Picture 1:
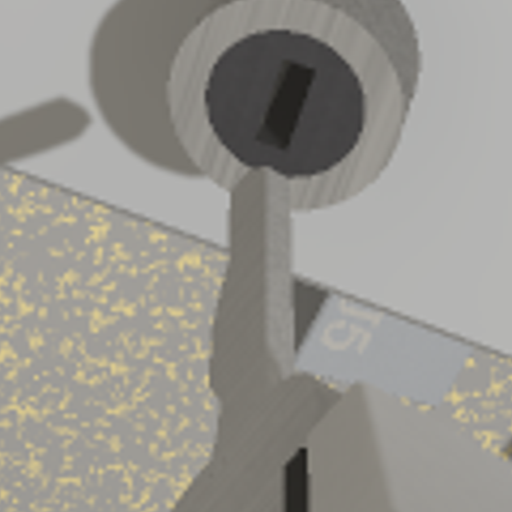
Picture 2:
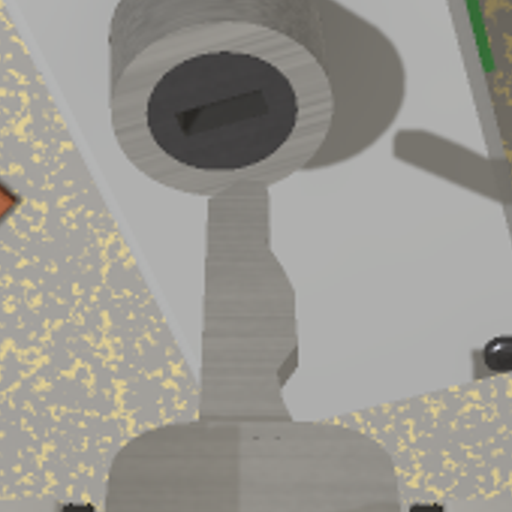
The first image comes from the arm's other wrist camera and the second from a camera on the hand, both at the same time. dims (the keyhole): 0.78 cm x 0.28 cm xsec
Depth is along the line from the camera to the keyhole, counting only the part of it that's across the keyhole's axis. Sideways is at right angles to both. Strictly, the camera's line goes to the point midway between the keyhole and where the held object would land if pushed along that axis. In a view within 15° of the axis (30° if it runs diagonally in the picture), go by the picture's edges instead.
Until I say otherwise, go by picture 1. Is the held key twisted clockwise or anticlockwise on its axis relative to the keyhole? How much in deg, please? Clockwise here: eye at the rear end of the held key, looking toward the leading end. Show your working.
Across its leading end, its midline runs from [239, 180] to [262, 194]
Matched to the keyhole, that would run from [237, 183] to [264, 190]
So it's rolled about 18° clockwise
Answer: Clockwise, 18°
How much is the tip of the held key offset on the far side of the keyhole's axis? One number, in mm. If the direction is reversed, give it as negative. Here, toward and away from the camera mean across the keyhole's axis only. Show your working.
Picture 1: leading end at [251, 187], keyhole at [284, 105]
Picture 2: leading end at [252, 191], keyhole at [222, 112]
Let g be the gap along the axis, d the offset away from picture 1's camera, and s the offset to the right in picture 1
s ≈ 0.2 mm
In picture 1 it looks 6.7 mm out along the axis: 0.45 g + 0.89 d = 6.7
In picture 2 it looks 6.6 mm out along the axis: 0.63 g - 0.13 d - 0.76 s = 6.6
Solving: g = 11.1 mm, d = 1.9 mm
Answer: 1.9
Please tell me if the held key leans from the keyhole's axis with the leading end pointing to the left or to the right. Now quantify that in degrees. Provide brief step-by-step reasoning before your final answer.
Leading end at [251, 187]
30 mm back along its center line: [248, 428]
If it were straight, that would be at [154, 403]
The difference has a component of 96.0 px to the right
At about 16.0 px/mm, that's 96.0 / 16.0 = 6.0 mm
Its rear end leans asin(6.0 / 30) = 12° that way, so its leading end points to the left
Answer: Left, 12°
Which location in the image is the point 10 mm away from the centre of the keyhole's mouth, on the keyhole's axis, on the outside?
[260, 158]
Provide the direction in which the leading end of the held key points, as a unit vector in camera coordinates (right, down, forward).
[0.00, -0.59, 0.81]
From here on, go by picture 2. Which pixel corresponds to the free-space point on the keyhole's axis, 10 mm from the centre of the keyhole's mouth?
[229, 189]
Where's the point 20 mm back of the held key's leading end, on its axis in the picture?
[252, 332]
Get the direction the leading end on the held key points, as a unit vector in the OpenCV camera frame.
[0.00, -0.59, 0.81]
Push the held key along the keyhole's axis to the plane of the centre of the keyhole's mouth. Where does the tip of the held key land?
[243, 106]
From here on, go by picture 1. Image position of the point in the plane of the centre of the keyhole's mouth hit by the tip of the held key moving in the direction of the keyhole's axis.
[278, 125]
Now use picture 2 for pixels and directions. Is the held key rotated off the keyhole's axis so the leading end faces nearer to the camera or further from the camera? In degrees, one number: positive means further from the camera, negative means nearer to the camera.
11
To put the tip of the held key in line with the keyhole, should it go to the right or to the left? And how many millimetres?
Left, 1.9 mm
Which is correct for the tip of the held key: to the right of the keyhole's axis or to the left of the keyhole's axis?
Right
